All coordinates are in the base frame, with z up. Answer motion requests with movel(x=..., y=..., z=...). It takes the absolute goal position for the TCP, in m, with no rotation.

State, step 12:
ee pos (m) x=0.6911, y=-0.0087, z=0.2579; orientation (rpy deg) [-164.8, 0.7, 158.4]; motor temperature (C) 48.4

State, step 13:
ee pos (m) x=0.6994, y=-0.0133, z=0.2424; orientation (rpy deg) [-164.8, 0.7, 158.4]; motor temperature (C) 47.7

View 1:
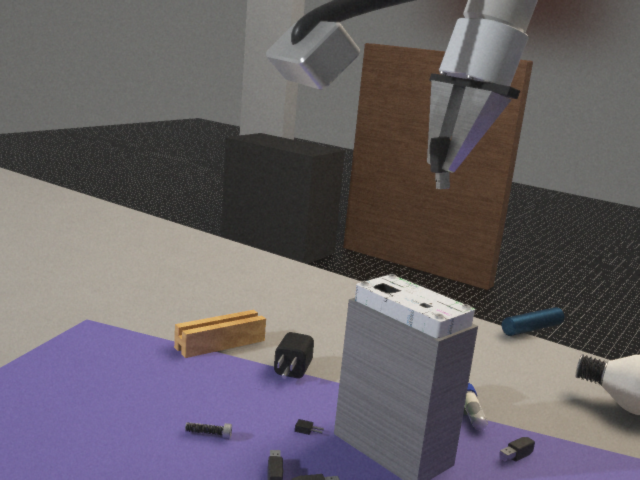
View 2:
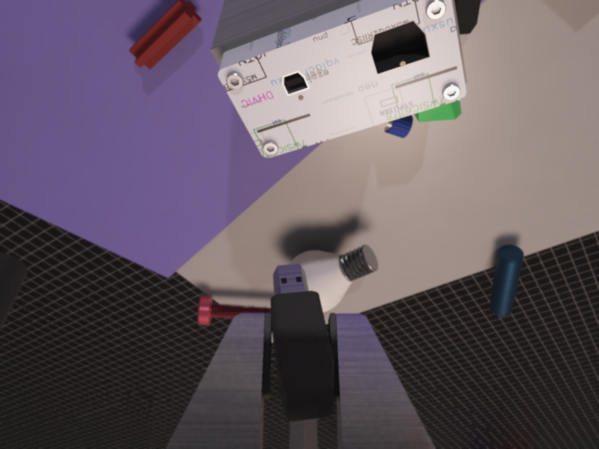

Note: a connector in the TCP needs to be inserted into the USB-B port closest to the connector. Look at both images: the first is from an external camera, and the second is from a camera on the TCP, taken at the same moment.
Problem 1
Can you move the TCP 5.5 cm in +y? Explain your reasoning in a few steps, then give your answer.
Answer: Now at x=0.6994, y=-0.0133, z=0.2424
Move by x=0.0000, y=0.0550, z=0.0000
x: 0.6994 + 0.0000 = 0.6994
y: -0.0133 + 0.0550 = 0.0417
z: 0.2424 + 0.0000 = 0.2424
Answer: movel(x=0.6994, y=0.0417, z=0.2424)
